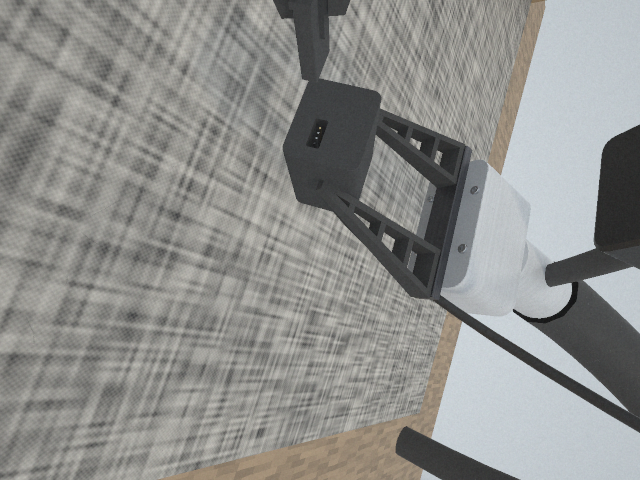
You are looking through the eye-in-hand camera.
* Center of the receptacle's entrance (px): [317, 133]
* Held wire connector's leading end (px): [316, 65]
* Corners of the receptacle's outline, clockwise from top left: [315, 118], [328, 121], [318, 149], [305, 145]
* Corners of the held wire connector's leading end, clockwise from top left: [314, 47], [330, 50], [317, 83], [301, 80]
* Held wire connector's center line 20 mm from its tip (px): [310, 4]
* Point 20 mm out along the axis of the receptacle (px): [313, 99]
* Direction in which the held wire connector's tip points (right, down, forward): [0.05, 0.31, 0.95]
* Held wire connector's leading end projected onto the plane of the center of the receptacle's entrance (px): [321, 135]

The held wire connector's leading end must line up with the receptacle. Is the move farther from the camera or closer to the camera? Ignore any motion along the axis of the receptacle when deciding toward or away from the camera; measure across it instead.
Farther

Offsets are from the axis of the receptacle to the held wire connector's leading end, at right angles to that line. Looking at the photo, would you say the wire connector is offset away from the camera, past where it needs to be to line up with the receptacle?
No

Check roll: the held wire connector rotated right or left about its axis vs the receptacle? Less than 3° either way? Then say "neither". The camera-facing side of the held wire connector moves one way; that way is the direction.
neither

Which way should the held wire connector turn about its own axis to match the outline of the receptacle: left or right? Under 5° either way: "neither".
neither

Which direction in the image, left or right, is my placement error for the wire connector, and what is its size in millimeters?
Right, 1.8 mm

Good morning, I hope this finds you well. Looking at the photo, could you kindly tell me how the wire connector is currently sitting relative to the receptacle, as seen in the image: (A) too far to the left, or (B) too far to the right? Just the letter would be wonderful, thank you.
B

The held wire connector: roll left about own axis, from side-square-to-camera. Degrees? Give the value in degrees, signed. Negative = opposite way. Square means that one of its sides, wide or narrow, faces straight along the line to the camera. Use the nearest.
21.8
